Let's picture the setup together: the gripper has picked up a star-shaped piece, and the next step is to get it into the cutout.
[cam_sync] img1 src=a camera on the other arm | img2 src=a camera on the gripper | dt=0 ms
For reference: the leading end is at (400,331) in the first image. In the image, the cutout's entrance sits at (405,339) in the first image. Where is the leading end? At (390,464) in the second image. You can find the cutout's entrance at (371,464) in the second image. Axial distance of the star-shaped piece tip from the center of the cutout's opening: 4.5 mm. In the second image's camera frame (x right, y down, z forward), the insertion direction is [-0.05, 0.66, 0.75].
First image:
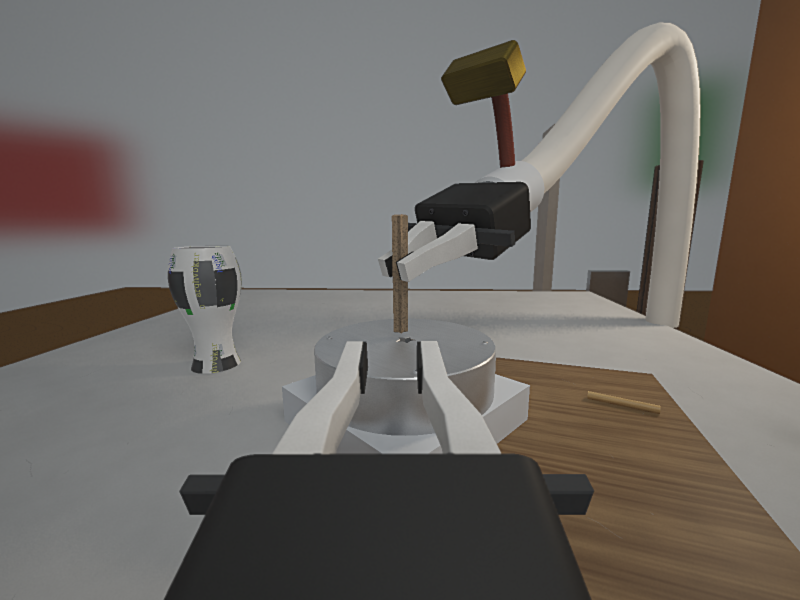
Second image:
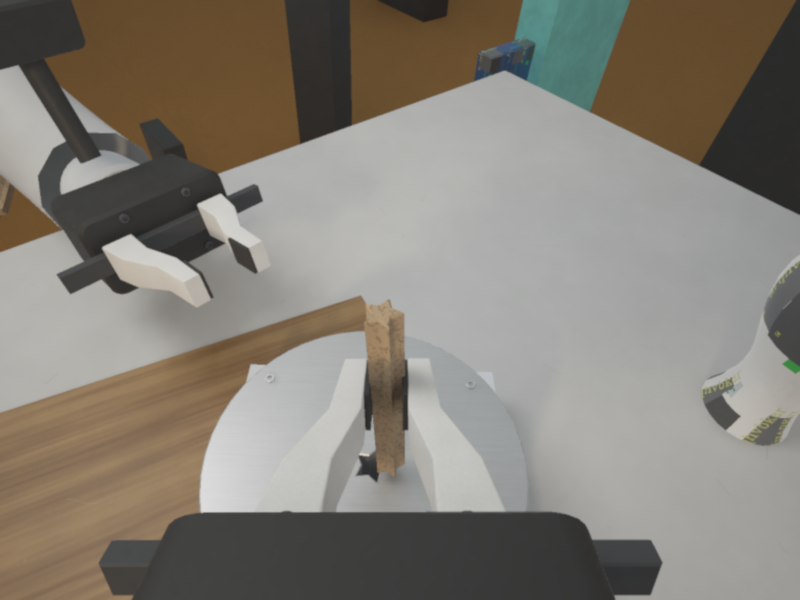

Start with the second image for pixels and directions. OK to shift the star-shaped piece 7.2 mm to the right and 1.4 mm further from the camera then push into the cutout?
No. That move goes the wrong way. Swing the star-shaped piece's tail end 4° to the right and 3° nearer to the camera, pivoting on its leading end. Shift the star-shaped piece 7.2 mm to the left and 1.4 mm further from the camera. Then push it straight in.
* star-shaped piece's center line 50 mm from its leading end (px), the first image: (399,266)
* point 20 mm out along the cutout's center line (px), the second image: (372,442)
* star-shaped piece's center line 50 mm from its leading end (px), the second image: (386,391)
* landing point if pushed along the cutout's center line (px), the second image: (389,469)
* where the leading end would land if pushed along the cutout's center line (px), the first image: (400,337)
